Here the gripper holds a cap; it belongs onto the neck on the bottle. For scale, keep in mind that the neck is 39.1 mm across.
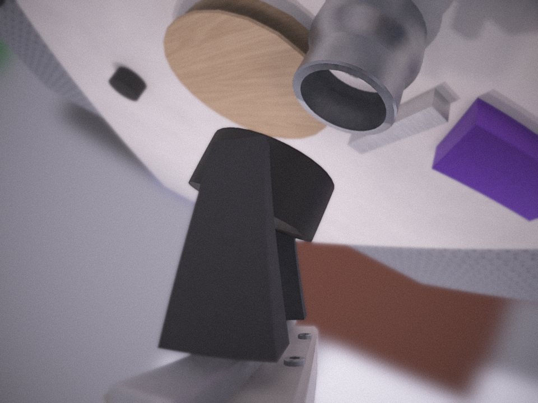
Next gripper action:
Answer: Move the cap 12.3 mm right and 6.0 mm to the near side. Then push it straight on.
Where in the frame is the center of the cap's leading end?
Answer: [273, 163]
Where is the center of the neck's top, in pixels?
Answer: [342, 103]
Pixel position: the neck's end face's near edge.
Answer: [360, 72]
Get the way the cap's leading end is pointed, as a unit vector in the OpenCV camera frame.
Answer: [0.42, -0.89, 0.16]
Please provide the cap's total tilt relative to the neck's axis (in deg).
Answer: 2.1
